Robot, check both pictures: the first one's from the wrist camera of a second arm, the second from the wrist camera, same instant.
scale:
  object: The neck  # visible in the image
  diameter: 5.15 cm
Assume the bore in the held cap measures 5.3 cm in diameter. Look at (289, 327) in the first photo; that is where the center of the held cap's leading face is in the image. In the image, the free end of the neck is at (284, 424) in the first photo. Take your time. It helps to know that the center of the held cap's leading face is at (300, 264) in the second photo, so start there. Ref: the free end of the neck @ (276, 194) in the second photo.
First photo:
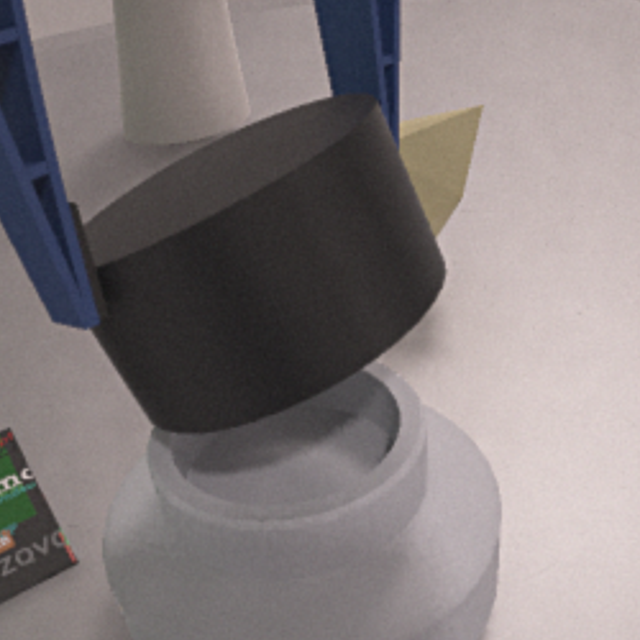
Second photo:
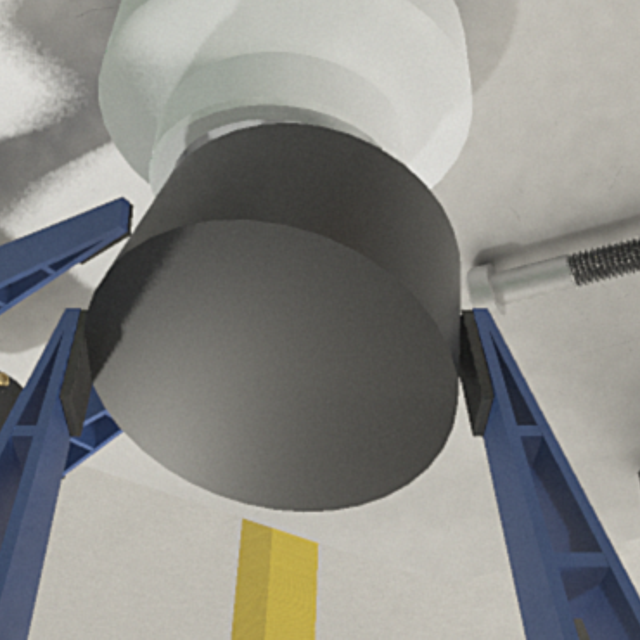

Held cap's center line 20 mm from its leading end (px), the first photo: (237, 229)
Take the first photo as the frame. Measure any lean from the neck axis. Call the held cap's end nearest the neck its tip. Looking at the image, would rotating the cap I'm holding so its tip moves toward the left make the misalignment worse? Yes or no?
No
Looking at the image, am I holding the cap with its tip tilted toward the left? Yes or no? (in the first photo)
No
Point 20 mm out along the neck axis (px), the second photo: (268, 278)
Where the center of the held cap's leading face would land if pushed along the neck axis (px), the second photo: (304, 191)
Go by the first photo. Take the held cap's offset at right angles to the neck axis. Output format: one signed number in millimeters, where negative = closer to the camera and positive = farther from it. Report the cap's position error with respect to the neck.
4.5
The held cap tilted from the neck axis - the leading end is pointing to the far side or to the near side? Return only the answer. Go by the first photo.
Near side
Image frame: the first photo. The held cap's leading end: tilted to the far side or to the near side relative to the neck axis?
Near side
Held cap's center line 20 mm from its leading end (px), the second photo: (277, 335)
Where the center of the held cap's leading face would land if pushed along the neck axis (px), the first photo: (300, 406)
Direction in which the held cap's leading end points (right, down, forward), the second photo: [0.21, -0.48, 0.85]
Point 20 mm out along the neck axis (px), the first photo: (269, 331)
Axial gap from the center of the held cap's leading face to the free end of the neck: 17.3 mm
